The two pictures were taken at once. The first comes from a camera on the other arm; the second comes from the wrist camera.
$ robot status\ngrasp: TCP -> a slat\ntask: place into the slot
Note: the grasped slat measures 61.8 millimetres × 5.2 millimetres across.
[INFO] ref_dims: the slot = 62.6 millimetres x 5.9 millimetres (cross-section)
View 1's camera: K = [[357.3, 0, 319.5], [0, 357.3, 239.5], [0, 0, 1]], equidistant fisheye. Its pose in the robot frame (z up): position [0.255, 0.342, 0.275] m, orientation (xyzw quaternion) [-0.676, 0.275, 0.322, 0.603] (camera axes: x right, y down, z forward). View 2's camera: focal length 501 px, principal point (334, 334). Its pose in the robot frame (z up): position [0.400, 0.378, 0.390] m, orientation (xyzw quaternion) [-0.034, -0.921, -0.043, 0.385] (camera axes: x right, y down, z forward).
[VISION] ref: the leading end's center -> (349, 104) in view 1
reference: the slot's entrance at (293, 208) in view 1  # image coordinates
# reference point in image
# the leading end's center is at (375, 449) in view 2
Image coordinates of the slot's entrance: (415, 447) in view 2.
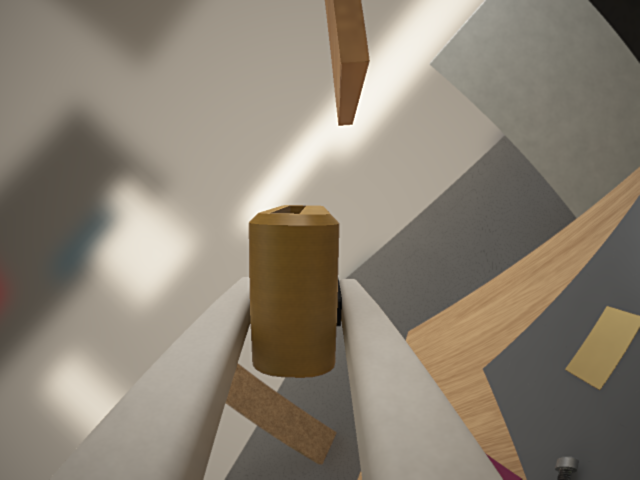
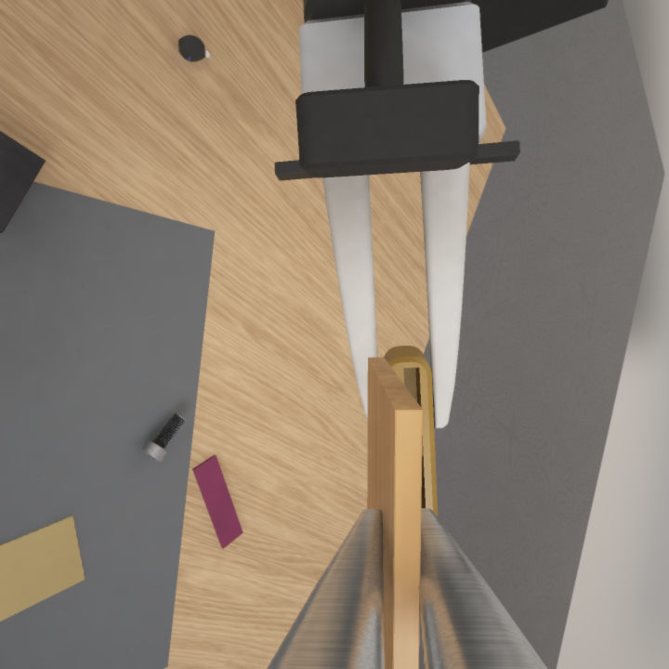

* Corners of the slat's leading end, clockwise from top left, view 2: (367, 357), (383, 356), (382, 538), (367, 538)
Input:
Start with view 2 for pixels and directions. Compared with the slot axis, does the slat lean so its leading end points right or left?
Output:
Left
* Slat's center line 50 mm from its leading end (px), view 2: (394, 520)
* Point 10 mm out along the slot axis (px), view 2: (416, 457)
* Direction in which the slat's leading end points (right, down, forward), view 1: [0.09, 0.99, 0.13]
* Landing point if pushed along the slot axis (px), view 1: (347, 210)
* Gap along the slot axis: 27.9 mm
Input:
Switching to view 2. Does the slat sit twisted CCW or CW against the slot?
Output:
It sits twisted 3° CW.
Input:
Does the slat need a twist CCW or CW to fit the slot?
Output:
It needs a 3° twist CCW.
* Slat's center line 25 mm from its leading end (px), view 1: (339, 20)
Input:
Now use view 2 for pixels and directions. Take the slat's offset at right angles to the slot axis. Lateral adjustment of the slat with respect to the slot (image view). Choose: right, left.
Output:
Right
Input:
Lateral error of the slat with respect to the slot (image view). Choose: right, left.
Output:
Left
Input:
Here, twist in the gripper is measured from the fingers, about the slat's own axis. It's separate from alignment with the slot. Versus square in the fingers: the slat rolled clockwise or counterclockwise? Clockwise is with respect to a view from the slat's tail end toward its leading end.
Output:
Clockwise
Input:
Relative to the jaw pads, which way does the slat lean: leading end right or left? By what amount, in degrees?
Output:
Left, 6°
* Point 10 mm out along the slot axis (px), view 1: (294, 172)
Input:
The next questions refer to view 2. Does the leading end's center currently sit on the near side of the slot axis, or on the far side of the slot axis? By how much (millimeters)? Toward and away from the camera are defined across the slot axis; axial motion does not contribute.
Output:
Near side, 9.7 mm
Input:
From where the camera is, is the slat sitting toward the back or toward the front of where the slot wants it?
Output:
front
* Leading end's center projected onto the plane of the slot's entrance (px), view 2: (376, 425)
